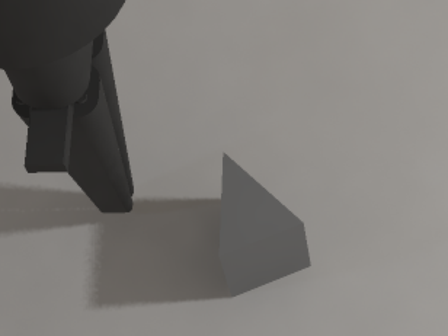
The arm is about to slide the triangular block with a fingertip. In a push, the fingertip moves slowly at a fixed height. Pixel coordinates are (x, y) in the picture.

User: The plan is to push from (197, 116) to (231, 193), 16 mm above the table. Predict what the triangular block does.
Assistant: It slides along with almost no turn.
